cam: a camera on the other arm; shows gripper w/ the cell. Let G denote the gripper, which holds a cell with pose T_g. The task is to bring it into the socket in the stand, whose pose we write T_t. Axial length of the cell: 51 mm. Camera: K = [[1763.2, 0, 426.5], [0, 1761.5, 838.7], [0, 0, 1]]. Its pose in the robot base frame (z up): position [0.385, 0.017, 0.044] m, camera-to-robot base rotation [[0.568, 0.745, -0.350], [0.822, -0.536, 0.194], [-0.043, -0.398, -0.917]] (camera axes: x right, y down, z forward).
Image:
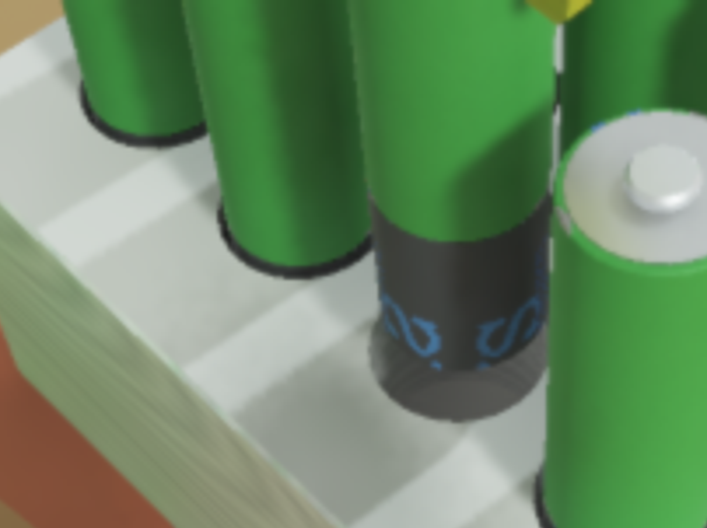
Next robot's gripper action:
It's lined up and straight, so push it straight in.
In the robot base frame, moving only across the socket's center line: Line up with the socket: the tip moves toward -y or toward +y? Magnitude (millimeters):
0 mm
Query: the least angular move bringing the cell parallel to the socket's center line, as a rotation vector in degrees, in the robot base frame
[0, 0, 0]
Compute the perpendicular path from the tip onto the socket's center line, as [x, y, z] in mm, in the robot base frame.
[-0.8, -0.2, 0.0]
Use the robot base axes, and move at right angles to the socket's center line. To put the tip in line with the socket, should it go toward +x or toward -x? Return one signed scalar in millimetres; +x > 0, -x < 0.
-1
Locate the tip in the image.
(464, 305)
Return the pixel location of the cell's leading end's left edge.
(380, 309)
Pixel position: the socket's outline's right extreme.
(550, 343)
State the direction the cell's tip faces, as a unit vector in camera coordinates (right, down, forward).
[0.05, 0.40, 0.92]
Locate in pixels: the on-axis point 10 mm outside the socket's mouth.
(455, 268)
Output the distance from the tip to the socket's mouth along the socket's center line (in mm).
6
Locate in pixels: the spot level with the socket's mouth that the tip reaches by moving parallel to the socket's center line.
(465, 352)
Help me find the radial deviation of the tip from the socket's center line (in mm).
1
